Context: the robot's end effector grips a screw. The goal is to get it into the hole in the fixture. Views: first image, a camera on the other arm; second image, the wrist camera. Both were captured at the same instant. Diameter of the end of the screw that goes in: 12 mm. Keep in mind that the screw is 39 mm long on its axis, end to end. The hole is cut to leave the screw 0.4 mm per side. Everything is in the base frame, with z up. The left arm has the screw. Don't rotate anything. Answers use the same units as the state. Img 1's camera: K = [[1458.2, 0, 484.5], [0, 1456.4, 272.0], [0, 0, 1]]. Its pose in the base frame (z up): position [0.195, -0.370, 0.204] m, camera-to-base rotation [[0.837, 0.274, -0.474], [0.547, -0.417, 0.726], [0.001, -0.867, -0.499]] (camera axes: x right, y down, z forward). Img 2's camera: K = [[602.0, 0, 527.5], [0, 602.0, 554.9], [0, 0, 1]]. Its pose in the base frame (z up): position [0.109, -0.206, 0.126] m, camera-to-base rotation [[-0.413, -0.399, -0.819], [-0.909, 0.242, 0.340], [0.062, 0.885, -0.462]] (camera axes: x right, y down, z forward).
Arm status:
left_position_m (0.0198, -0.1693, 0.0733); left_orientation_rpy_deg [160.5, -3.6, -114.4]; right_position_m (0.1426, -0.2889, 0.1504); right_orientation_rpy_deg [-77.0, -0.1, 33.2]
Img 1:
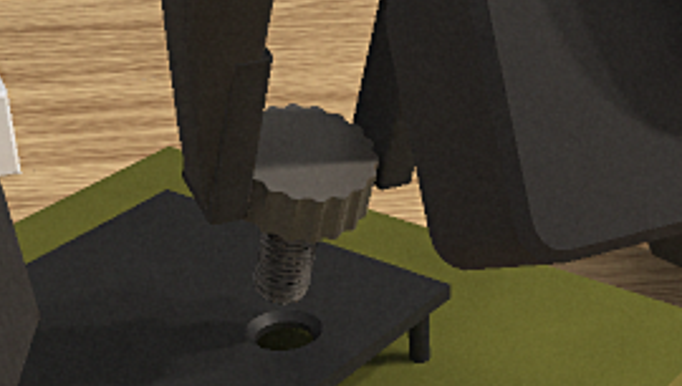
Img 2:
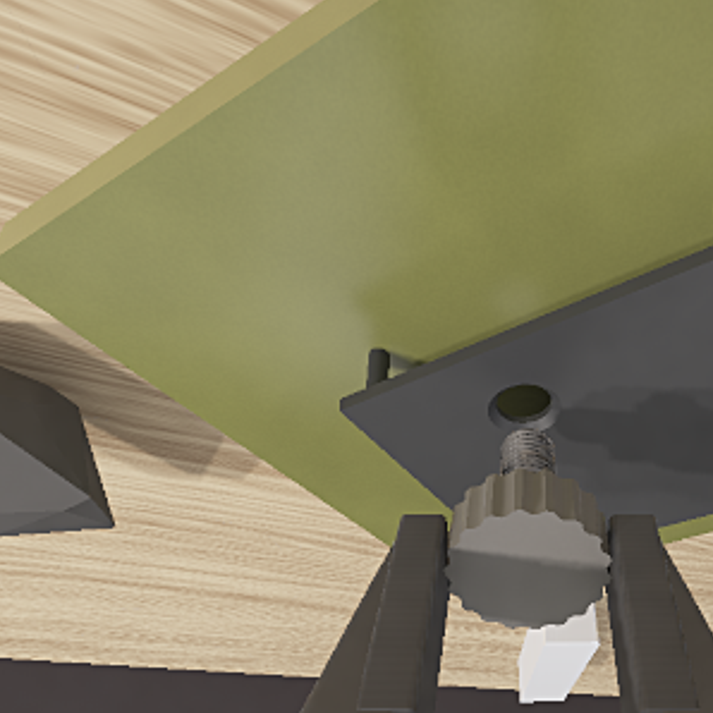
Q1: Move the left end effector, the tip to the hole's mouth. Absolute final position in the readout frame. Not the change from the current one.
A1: (0.0198, -0.1693, 0.0620)
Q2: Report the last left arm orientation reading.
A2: [160.5, -3.6, -114.4]
